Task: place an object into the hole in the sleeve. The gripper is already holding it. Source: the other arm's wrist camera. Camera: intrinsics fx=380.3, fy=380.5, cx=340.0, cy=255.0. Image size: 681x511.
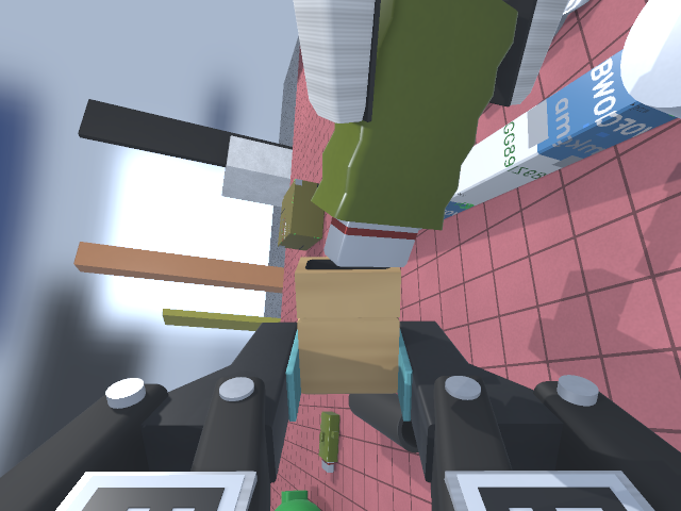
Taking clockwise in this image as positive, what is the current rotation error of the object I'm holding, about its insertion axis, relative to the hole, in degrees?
-32.2°
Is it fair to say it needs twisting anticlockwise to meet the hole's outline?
No
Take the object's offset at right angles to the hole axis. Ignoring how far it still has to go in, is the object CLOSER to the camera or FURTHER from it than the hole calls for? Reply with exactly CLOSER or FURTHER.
CLOSER
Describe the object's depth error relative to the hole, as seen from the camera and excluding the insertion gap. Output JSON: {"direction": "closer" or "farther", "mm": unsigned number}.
{"direction": "closer", "mm": 9.7}
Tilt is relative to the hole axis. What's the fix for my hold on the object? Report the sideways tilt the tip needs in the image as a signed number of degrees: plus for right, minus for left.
16.2°
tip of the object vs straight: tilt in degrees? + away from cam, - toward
+3.2°
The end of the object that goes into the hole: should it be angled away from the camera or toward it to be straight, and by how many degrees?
Toward the camera, 3.2°
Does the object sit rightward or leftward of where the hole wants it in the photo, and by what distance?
Rightward, 2.9 mm
